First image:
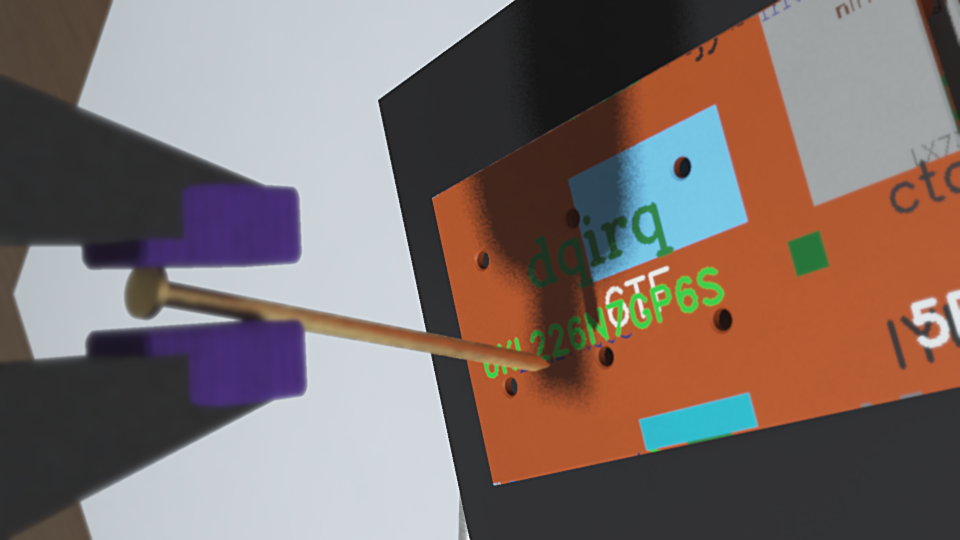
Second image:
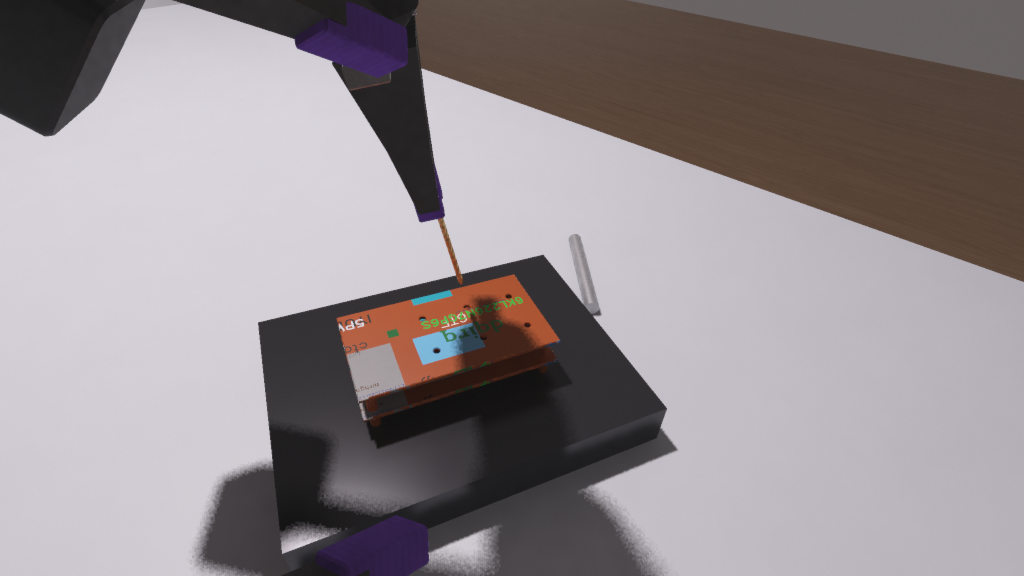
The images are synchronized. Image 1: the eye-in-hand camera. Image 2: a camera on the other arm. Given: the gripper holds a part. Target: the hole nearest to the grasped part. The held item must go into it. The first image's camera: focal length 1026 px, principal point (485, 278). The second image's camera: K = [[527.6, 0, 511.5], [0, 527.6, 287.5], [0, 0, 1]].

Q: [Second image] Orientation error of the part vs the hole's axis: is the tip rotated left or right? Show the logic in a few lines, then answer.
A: Tip at (462, 284)
30 mm back along its center line: (449, 246)
If it were straight, that would be at (460, 237)
The difference has a component of 11.0 px left
At about 2.1 px/mm, that's 11.0 / 2.1 = 5.2 mm
Its tail end leans asin(5.2 / 30) = 10° that way, so its tip points right
Final answer: right

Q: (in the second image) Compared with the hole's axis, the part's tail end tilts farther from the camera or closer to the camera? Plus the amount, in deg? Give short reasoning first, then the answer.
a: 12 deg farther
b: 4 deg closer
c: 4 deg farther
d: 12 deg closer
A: Tip at (462, 284)
30 mm back along its center line: (449, 246)
If it were straight, that would be at (460, 237)
The difference has a component of 7.5 px closer to the camera
At about 1.19 px/mm, that's 7.5 / 1.19 = 6.3 mm
Its tail end leans asin(6.3 / 30) = 12° that way, so its tip points farther from the camera
Final answer: d

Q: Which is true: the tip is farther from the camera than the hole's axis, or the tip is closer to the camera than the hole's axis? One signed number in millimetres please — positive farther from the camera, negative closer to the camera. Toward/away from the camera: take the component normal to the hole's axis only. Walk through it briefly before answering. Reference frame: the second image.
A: The second image: tip at (462, 284), hole at (466, 306)
The first image: tip at (548, 365), hole at (604, 356)
Let g be the gap along the axis, d the offset away from the second image's camera, and s the offset to the right in the second image
s ≈ -2.2 mm
In the second image it looks 11.5 mm out along the axis: 0.75 g + 0.67 d = 11.5
In the first image it looks 0.2 mm across the axis (down is positive): 0.98 d - 0.19 s = 0.2
Solving: g = 15.5 mm, d = -0.2 mm
Final answer: -0.2

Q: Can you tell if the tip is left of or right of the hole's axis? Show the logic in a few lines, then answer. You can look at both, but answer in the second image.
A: Tip at (462, 284), hole at (466, 306)
Gap along the axis ≈ 15.7 mm
Pushed straight in, it lands at (462, 307)
Its miss has a component of 4.1 px left
Scale that way ≈ 1.86 px/mm
Offset = 4.1 / 1.86 = 2.2 mm
Final answer: left
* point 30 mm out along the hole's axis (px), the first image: (470, 373)
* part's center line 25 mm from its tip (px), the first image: (449, 346)
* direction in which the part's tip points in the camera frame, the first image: [0.60, 0.17, 0.78]
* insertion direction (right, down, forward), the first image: [0.74, -0.03, 0.67]
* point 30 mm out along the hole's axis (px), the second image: (465, 262)
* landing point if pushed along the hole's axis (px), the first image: (614, 356)

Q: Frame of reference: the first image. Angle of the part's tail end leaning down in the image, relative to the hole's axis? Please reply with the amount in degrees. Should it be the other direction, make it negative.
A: -10

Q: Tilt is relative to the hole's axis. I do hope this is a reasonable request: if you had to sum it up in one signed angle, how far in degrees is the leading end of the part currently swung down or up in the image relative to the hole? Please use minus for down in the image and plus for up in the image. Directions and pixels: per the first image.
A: -10°

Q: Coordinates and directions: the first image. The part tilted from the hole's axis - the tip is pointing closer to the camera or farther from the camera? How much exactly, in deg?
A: 12 deg farther

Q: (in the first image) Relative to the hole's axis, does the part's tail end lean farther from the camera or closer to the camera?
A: closer
